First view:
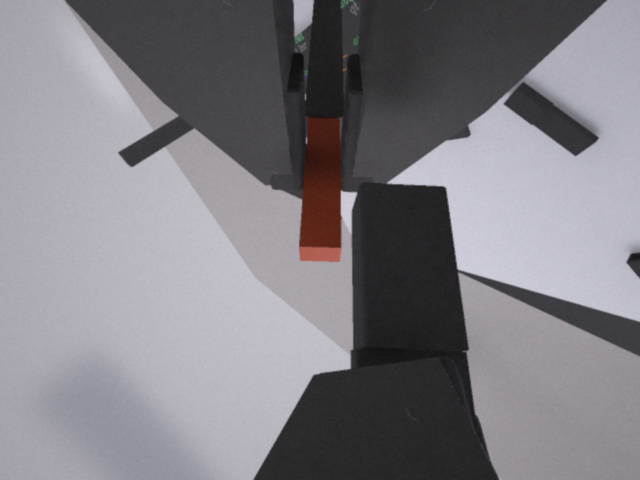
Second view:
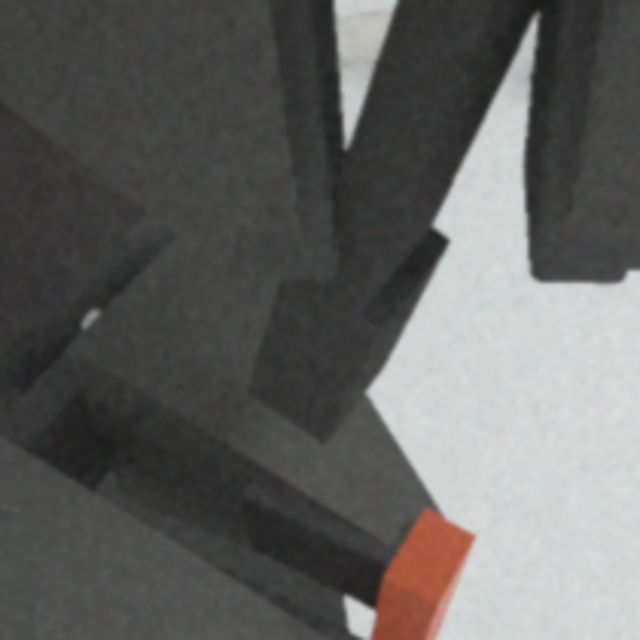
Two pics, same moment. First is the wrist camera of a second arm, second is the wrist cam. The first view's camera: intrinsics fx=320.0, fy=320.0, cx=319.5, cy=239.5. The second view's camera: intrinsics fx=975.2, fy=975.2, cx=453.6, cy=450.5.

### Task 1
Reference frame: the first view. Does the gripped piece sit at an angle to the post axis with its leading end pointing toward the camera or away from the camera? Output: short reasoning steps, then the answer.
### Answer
If it were straight, the gripped piece would be seen about 51° from end-on
It's seen about 62° from end-on
Its tail end leans 62 - 51 = 11° away from the camera, so its leading end points toward the camera
So: toward

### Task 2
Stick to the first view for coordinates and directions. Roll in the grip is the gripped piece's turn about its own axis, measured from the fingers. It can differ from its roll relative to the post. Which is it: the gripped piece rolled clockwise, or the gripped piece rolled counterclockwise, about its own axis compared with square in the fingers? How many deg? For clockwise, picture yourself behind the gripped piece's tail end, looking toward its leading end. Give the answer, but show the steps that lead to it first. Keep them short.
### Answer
Across its leading end, its midline runs from [354, 198] to [434, 201]
Square in the fingers, that would run from [357, 207] to [437, 191]
So it's rolled about 30° clockwise
So: clockwise, 30°

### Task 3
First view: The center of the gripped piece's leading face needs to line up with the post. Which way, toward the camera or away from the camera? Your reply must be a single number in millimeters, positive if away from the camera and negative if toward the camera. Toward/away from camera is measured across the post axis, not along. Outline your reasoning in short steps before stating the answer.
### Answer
The first view: leading end at [395, 200], post at [319, 254]
The second view: leading end at [318, 378], post at [431, 555]
Let g be the gap along the axis, d the offset away from the first view's camera, and s the offset to the right in the first view
s ≈ 15.1 mm
In the first view it looks -9.8 mm out along the axis: 0.87 g + 0.5 d - 0.06 s = -9.8
In the second view it looks -18.7 mm across the axis (right is positive): 1.0 d + 0.08 s = -18.7
Solving: g = 1.2 mm, d = -19.9 mm
So: +19.9

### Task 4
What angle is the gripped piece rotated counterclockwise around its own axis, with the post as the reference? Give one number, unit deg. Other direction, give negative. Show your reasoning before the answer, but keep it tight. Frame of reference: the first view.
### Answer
Across its leading end, its midline runs from [354, 198] to [434, 201]
Matched to the post, that would run from [354, 198] to [435, 201]
So it's rolled about 2° clockwise
So: -2

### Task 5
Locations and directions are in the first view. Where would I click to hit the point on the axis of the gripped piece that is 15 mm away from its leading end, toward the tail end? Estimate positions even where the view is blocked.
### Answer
[401, 285]

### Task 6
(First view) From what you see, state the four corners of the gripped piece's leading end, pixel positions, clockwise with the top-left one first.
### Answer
[359, 181], [447, 185], [424, 215], [350, 212]

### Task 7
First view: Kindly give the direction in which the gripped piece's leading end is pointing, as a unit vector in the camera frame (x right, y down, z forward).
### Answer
[0.02, -0.93, 0.37]

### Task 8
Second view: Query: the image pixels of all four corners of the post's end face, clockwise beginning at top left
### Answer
[425, 508], [477, 535], [438, 605], [384, 576]

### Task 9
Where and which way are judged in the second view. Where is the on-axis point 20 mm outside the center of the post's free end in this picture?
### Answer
[462, 459]

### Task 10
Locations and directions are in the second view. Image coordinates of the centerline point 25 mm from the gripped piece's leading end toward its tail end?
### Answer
[373, 247]

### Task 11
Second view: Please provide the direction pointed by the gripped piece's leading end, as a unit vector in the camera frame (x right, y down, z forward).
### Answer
[-0.32, 0.43, 0.84]

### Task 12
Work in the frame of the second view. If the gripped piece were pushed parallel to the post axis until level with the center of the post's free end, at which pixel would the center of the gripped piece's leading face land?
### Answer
[317, 384]

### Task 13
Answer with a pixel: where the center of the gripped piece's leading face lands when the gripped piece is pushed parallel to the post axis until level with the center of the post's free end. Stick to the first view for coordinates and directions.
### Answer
[394, 194]

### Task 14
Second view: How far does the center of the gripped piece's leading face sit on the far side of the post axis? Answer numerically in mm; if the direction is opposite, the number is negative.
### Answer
+19.4

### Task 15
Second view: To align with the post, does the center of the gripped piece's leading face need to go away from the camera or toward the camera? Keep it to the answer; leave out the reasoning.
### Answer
toward

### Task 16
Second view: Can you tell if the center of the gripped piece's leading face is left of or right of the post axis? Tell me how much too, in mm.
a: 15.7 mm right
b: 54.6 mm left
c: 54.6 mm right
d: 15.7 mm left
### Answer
d

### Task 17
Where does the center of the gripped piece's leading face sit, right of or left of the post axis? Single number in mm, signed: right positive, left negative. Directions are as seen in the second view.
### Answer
-15.7
